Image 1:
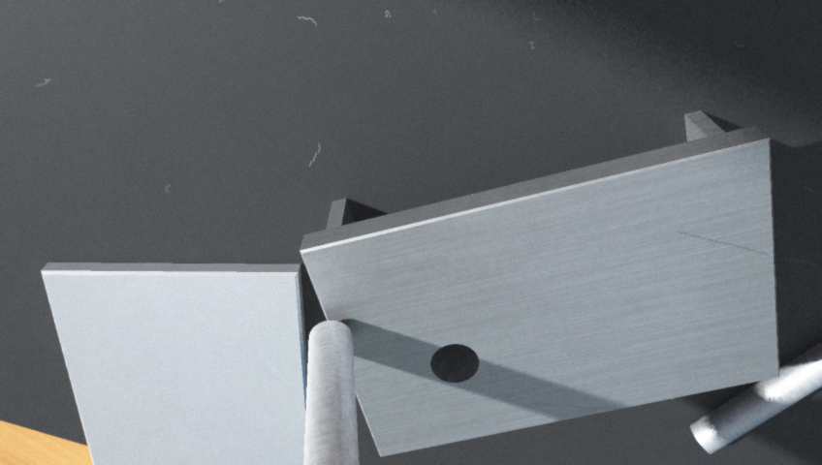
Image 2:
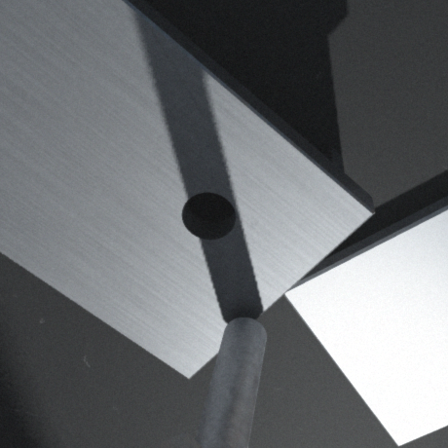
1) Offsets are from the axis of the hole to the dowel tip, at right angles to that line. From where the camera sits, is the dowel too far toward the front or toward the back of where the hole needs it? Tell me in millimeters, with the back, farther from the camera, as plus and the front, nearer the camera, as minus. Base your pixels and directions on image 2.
+21 mm

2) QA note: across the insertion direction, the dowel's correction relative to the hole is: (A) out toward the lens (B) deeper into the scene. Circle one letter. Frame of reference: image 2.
A

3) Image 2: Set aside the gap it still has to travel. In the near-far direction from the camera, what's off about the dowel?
It's too far from the camera.

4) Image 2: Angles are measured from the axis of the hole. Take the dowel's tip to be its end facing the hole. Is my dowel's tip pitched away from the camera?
Yes.

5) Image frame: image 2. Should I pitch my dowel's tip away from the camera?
No.

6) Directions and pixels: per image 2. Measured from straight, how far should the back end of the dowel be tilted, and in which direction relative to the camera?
4°, away from the camera

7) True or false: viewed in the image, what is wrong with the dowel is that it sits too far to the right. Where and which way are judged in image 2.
True

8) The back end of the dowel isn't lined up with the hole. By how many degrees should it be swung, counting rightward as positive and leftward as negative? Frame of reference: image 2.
+4°

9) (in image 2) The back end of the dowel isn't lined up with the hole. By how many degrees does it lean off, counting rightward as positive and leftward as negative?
-4°

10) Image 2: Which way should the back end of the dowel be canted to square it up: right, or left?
It should be canted right.
